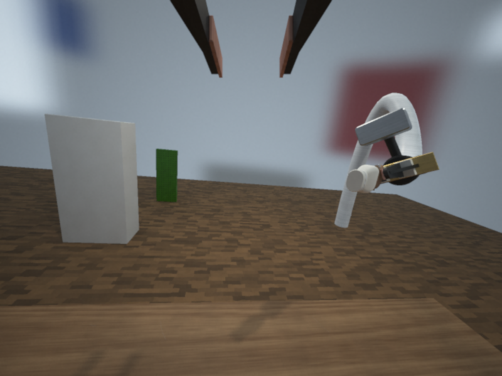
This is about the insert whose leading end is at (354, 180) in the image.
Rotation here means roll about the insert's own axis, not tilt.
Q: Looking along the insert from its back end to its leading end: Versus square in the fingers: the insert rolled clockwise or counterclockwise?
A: counterclockwise
